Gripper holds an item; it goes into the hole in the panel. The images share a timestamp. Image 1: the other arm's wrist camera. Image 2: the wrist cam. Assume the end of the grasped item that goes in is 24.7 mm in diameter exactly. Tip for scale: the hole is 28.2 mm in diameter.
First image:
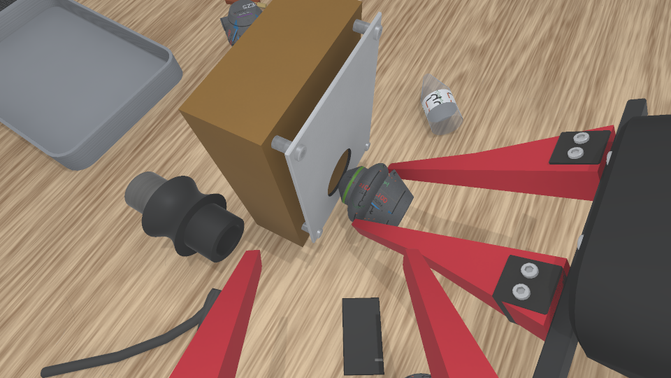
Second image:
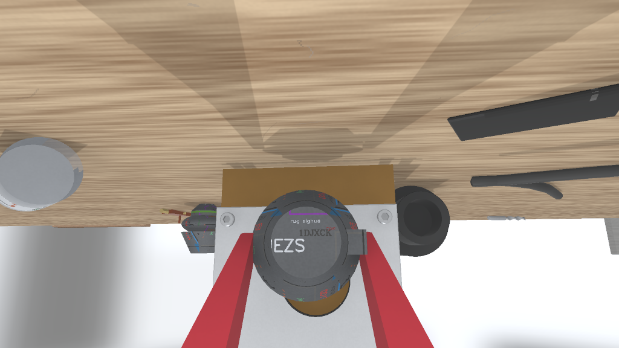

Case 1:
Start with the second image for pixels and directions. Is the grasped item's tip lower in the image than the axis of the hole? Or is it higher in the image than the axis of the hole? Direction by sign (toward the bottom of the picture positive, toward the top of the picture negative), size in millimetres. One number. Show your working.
Tip at (306, 245), hole at (315, 279)
Gap along the axis ≈ 0.7 mm
Pushed straight in, it lands at (306, 245)
Its miss has a component of 33.8 px toward the top of the picture
Scale that way ≈ 2.48 px/mm
Offset = 33.8 / 2.48 = 13.6 mm
Answer: -13.6
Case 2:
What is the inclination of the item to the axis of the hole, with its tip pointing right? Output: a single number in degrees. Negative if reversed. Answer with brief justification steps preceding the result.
Tip at (306, 245)
30 mm back along its center line: (306, 242)
If it were straight, that would be at (298, 245)
The difference has a component of 7.7 px right
At about 2.99 px/mm, that's 7.7 / 2.99 = 2.6 mm
Its tail end leans asin(2.6 / 30) = 5° that way, so its tip points left
Answer: -5
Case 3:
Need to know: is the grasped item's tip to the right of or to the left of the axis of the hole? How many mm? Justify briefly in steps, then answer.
Tip at (306, 245), hole at (315, 279)
Gap along the axis ≈ 0.7 mm
Pushed straight in, it lands at (306, 245)
Its miss has a component of 8.6 px left
Scale that way ≈ 2.39 px/mm
Offset = 8.6 / 2.39 = 3.6 mm
Answer: left, 3.6 mm
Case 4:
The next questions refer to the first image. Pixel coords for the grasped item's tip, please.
(343, 179)
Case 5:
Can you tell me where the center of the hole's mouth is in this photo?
(339, 172)
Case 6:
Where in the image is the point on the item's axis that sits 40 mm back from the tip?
(403, 212)
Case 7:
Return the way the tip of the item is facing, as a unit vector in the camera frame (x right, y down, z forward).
[-0.85, -0.48, 0.24]
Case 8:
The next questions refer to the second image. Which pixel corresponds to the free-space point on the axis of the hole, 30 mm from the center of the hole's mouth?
(309, 287)
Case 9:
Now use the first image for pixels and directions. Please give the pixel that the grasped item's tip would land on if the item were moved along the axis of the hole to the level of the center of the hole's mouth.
(342, 179)
